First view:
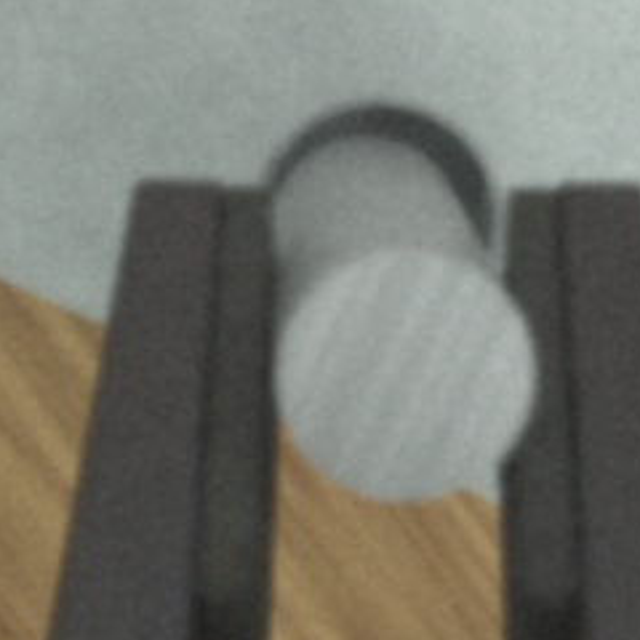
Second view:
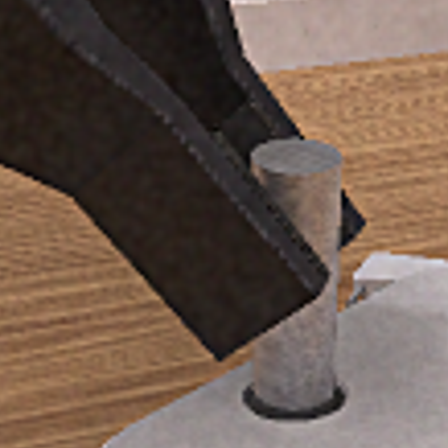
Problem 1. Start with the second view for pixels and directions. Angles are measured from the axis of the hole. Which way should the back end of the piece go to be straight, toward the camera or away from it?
Away from the camera, by 5°.
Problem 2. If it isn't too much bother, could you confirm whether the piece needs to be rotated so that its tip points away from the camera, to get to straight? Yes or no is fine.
No
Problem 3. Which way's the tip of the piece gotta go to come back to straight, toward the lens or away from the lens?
Toward
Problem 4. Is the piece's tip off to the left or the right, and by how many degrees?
The left, 3°
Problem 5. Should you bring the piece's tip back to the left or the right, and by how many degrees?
The right, 3°
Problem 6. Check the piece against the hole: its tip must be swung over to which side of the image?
Right
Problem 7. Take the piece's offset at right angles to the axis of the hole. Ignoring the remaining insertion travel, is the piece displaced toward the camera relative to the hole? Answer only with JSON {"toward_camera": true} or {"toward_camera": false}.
{"toward_camera": false}
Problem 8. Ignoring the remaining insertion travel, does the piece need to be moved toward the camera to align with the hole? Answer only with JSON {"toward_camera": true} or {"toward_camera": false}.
{"toward_camera": true}
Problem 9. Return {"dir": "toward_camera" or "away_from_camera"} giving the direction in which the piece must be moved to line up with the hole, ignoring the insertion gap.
{"dir": "toward_camera"}
